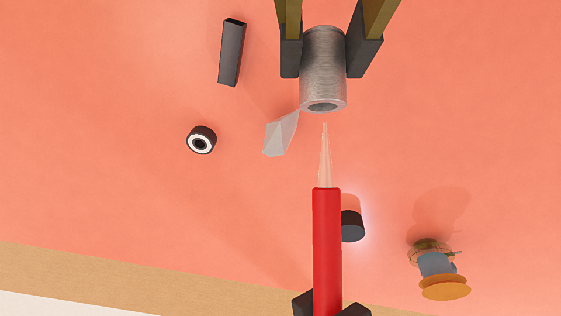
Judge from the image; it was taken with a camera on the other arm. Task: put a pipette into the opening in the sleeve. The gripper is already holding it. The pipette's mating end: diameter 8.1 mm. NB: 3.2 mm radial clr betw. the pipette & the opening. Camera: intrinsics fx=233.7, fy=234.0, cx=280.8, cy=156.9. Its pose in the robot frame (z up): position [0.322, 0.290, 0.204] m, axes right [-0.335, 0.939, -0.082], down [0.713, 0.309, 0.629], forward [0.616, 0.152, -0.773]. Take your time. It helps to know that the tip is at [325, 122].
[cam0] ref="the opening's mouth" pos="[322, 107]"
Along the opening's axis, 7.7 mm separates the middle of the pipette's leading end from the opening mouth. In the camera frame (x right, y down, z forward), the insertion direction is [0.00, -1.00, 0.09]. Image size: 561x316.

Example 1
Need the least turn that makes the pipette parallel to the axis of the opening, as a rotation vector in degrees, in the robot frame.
[0, 0, 0]

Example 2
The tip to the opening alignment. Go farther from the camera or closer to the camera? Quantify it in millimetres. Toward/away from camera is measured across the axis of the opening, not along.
1.6 mm farther

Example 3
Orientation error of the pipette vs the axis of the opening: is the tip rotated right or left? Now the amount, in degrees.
0.2° right

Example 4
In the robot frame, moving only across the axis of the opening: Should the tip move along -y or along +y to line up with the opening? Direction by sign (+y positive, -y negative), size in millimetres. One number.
-0.5

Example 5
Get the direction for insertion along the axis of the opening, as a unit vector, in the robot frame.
[-0.66, -0.29, -0.69]

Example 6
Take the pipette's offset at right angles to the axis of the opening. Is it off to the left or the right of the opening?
right

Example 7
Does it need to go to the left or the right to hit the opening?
left

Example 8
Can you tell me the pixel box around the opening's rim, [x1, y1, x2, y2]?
[307, 102, 337, 111]

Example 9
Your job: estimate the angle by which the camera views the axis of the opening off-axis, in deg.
73.2

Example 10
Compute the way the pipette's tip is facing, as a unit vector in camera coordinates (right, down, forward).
[0.00, -1.00, 0.08]

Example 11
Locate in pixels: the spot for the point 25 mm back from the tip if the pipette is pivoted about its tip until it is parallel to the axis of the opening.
[326, 174]
